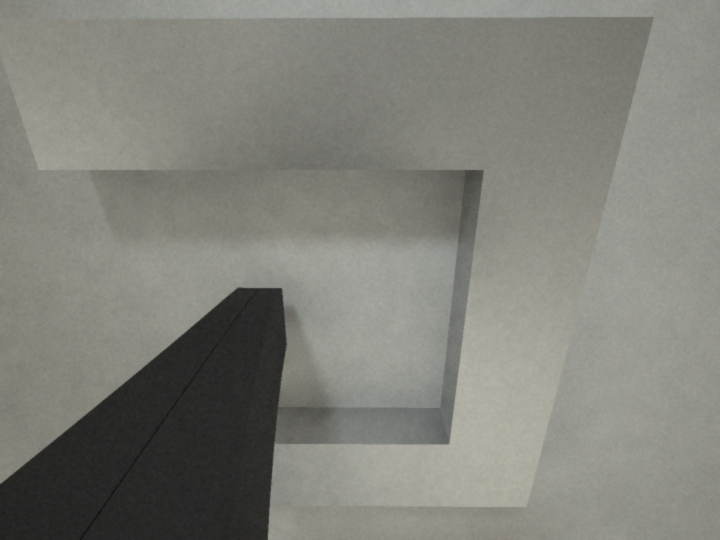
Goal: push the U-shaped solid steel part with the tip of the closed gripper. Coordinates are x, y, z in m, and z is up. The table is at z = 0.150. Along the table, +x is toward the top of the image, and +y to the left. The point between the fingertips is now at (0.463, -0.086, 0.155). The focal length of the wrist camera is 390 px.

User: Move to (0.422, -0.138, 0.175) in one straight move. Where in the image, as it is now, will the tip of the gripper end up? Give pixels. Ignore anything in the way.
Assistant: (448, 480)

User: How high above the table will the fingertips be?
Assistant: 0.025 m

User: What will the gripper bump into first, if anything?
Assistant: Nothing

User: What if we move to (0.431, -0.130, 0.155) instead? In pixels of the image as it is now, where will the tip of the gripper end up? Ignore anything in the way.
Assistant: (414, 403)
